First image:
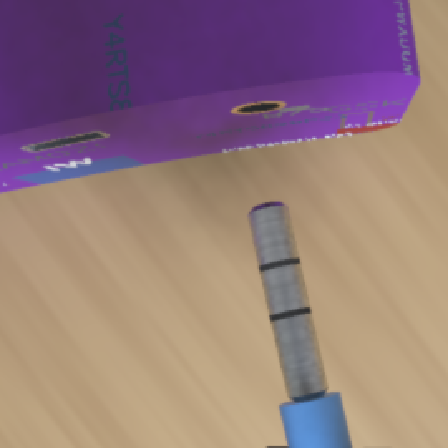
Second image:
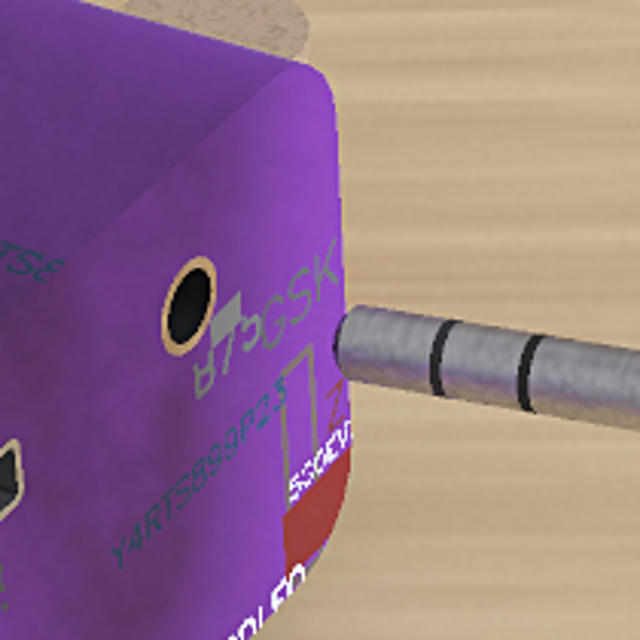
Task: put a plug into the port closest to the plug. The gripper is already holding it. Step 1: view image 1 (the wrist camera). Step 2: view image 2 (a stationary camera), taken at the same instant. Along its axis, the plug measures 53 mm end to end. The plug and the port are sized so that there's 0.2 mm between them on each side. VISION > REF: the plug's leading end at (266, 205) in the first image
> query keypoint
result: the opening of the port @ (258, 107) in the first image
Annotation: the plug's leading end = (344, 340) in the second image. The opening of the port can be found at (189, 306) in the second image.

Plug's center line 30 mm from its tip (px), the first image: (309, 398)
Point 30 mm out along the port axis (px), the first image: (282, 297)
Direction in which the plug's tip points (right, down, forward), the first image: [-0.22, -0.97, -0.05]
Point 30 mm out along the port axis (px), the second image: (504, 412)
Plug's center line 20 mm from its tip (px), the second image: (574, 379)
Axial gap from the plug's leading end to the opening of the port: 15.7 mm
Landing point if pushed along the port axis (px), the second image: (184, 287)
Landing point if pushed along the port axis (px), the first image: (254, 105)
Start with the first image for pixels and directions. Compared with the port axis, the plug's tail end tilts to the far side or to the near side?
Near side
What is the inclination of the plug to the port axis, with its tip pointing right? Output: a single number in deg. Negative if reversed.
-4.9
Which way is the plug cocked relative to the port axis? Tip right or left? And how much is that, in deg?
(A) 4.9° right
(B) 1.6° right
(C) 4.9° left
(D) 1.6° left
C
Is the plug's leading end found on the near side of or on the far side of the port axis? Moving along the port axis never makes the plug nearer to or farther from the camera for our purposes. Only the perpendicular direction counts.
Near side
